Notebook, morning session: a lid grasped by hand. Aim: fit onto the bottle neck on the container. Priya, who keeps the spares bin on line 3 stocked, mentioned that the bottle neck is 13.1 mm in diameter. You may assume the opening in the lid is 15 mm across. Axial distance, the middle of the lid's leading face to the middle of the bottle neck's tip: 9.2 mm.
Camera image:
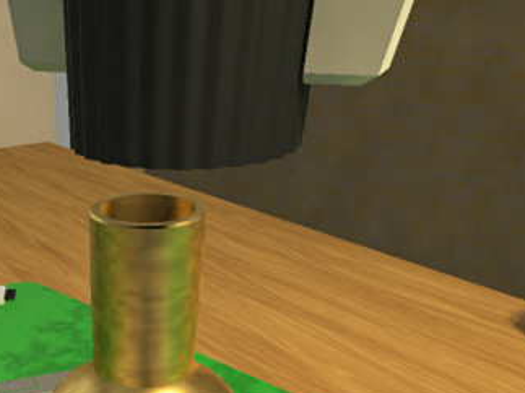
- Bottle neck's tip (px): [147, 207]
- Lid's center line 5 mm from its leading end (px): [187, 70]
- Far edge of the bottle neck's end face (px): [148, 191]
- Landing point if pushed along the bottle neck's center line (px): [177, 253]
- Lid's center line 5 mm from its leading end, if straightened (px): [187, 70]

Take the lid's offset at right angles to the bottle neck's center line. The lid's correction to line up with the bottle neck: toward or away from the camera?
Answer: Away
